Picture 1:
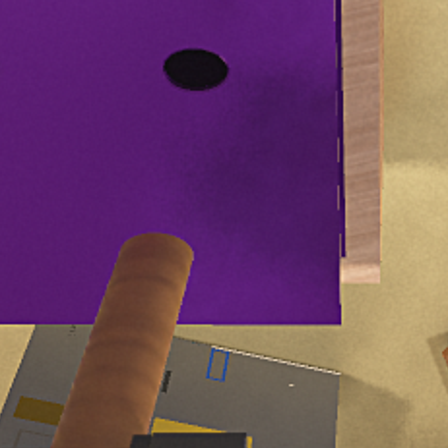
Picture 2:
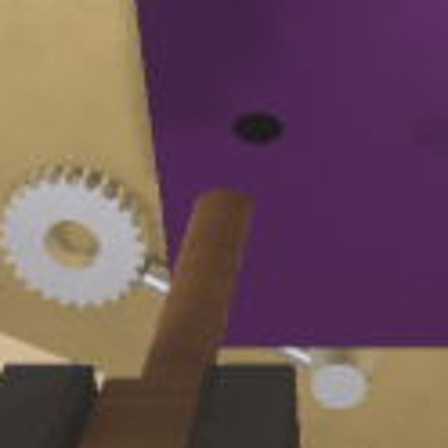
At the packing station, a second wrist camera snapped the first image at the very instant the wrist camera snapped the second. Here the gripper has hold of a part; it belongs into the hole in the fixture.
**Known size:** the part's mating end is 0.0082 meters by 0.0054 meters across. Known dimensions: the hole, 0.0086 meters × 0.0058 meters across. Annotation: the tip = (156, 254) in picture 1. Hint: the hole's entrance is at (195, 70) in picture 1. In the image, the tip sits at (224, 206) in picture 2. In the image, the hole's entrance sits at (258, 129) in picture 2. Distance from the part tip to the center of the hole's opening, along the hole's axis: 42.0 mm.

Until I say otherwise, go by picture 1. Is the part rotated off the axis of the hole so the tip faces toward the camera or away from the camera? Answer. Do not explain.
Away

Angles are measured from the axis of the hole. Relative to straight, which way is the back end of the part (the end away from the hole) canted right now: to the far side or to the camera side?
Camera side

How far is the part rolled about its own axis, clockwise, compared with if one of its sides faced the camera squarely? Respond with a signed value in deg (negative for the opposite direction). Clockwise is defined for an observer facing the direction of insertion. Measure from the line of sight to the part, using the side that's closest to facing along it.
-20

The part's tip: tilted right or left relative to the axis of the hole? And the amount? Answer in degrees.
0 deg

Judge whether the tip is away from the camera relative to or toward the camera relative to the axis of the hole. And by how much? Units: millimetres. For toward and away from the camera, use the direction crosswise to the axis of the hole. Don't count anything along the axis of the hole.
Away, 5.5 mm

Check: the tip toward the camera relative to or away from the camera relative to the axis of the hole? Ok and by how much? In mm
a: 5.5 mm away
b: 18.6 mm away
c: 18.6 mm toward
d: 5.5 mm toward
a

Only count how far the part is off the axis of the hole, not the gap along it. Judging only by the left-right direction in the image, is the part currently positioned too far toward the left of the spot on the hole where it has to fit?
No

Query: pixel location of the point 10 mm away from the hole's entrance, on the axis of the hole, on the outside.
(186, 99)

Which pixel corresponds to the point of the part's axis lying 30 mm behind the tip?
(115, 389)

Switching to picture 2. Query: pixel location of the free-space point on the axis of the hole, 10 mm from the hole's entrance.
(251, 152)

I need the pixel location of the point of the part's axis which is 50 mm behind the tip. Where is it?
(164, 421)

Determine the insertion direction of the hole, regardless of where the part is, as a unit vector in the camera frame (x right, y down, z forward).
[0.00, -0.57, 0.82]

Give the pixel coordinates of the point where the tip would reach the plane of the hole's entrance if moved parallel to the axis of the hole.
(256, 96)

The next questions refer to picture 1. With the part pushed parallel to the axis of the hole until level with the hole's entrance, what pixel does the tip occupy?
(197, 112)

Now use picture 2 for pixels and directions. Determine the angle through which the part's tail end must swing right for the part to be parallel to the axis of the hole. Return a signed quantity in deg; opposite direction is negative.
0

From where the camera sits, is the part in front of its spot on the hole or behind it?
in front

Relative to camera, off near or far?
Near
